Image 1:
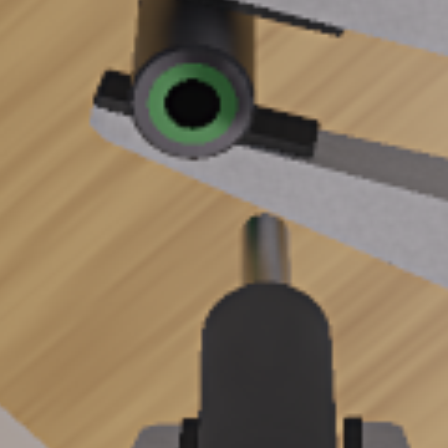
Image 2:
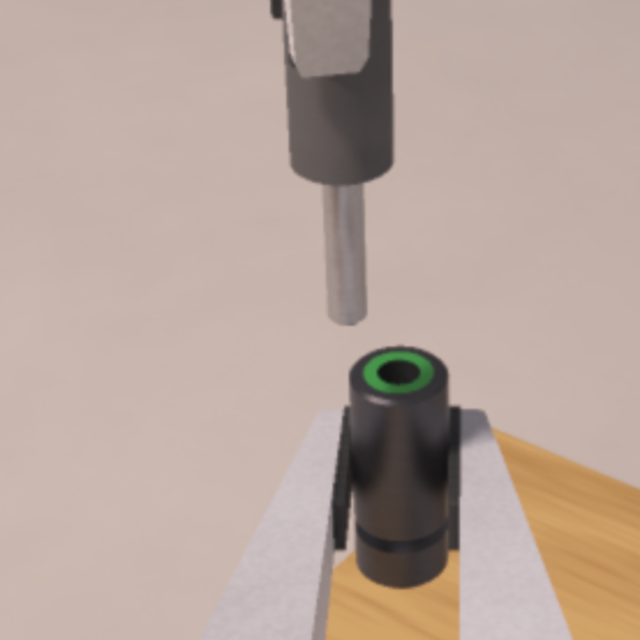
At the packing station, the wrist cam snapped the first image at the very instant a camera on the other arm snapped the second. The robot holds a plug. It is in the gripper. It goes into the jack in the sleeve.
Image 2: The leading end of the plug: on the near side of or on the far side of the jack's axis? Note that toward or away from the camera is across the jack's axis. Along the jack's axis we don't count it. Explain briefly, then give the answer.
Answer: Image 2: tip at (347,318), jack at (398,372)
Image 1: tip at (264,232), jack at (192,104)
Let g be the gap along the axis, d the offset away from image 2's camera, and s the offset to the right in image 2
s ≈ -5.1 mm
In image 2 it looks 5.5 mm out along the axis: 0.81 g + 0.59 d + 0.01 s = 5.5
In image 1 it looks 6.4 mm across the axis (right is positive): -1.0 d + 0.09 s = 6.4
Solving: g = 11.8 mm, d = -6.9 mm
Final answer: Near side
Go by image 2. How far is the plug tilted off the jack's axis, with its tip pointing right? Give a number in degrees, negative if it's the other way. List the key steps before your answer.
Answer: Tip at (347,318)
20 mm back along its center line: (341,141)
If it were straight, that would be at (340,141)
The difference has a component of 0.7 px right
At about 10.7 px/mm, that's 0.7 / 10.7 = 0.1 mm
Its back end leans asin(0.1 / 20) = 0° that way
Final answer: 0
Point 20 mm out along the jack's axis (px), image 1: (187,209)
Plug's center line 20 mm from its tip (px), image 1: (266,352)
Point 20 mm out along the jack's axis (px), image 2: (395,211)
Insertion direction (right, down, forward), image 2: [0.00, 0.86, 0.52]
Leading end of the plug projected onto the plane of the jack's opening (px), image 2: (351,413)
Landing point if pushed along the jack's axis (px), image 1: (264,169)
